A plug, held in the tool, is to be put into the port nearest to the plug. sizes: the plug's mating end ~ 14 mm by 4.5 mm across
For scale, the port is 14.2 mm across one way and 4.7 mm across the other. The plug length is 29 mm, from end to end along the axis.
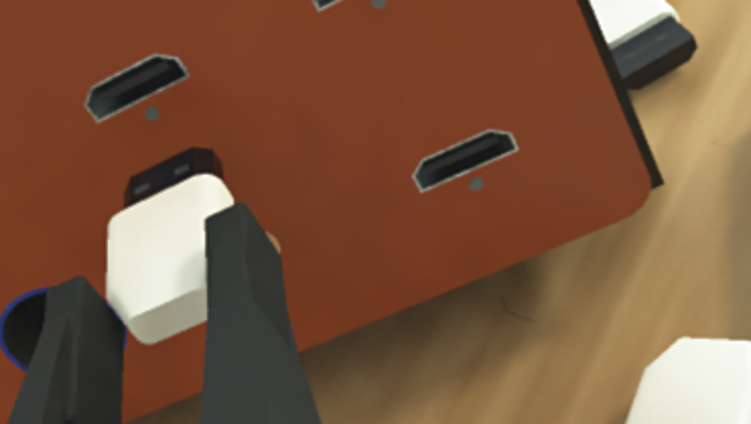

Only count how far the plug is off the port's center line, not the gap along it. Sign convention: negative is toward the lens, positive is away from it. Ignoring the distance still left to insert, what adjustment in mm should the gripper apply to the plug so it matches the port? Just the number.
-9.2
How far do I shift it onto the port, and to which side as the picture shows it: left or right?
5.1 mm to the left
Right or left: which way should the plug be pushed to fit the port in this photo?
It should be pushed to the left.
